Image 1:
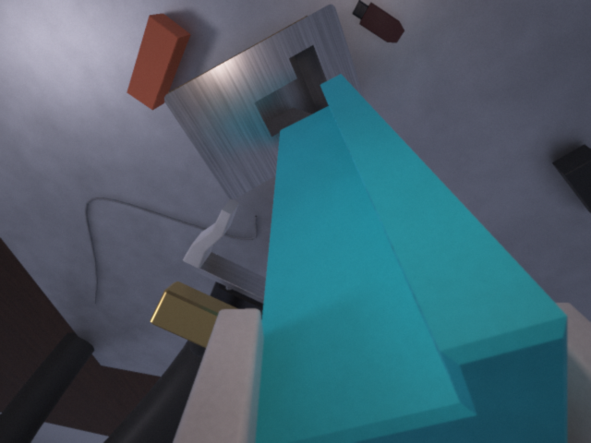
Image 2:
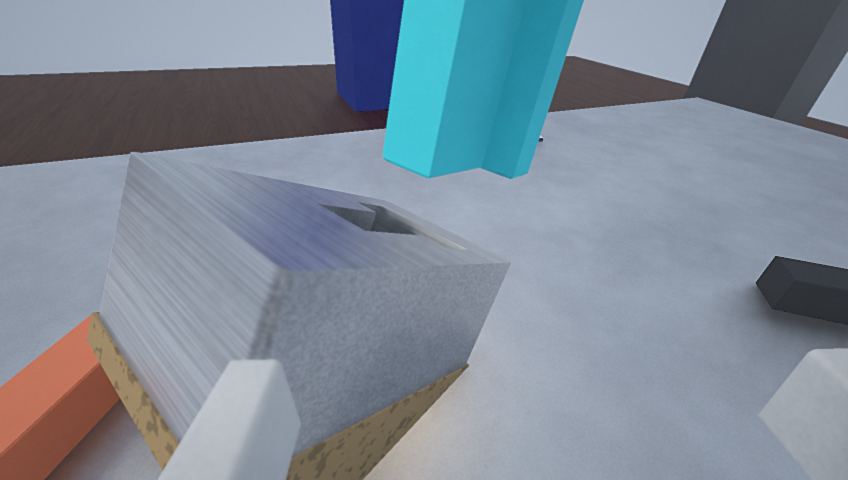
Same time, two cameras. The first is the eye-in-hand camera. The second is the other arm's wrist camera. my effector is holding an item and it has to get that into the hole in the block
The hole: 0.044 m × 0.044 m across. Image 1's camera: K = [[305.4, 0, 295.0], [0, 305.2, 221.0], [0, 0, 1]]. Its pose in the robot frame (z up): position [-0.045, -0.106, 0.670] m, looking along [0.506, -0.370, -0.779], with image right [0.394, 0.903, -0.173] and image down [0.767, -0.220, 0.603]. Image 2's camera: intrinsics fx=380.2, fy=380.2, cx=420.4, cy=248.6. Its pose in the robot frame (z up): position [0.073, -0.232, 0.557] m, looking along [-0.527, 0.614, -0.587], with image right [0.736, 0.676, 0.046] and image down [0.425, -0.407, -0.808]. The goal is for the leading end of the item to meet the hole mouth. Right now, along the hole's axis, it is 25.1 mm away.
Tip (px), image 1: [320, 127]
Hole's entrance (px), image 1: [295, 101]
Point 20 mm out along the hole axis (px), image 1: [306, 104]
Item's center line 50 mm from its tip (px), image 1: [330, 164]
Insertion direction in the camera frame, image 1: [-0.27, -0.41, 0.87]
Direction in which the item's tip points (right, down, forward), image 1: [-0.01, -0.55, 0.83]
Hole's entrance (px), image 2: [386, 222]
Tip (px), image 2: [444, 163]
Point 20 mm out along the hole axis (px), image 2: [406, 166]
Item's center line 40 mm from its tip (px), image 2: [476, 17]
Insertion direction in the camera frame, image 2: [-0.35, 0.91, 0.22]
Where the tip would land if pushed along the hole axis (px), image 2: [416, 237]
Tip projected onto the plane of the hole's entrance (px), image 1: [305, 121]

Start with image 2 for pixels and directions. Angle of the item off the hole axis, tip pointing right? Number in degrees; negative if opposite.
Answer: 9

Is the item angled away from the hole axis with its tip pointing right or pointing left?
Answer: Right

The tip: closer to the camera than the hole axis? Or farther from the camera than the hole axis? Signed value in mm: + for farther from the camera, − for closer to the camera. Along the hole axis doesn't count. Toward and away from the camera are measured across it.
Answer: -6.8

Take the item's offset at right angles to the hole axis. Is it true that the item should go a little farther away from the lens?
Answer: Yes

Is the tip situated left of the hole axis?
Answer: No

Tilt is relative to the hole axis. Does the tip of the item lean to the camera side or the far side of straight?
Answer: It leans to the far side, by 14°.

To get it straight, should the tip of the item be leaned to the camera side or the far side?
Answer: Lean it 14° to the camera side.

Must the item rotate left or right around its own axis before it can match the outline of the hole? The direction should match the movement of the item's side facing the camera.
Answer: Left

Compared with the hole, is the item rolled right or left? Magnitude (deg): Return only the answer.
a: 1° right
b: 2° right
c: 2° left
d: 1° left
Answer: b

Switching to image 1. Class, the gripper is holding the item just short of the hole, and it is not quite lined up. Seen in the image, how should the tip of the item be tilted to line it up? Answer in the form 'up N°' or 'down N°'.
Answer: down 12°

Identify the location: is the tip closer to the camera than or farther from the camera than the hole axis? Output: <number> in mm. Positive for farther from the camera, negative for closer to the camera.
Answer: 9.8

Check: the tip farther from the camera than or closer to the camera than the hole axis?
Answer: Farther
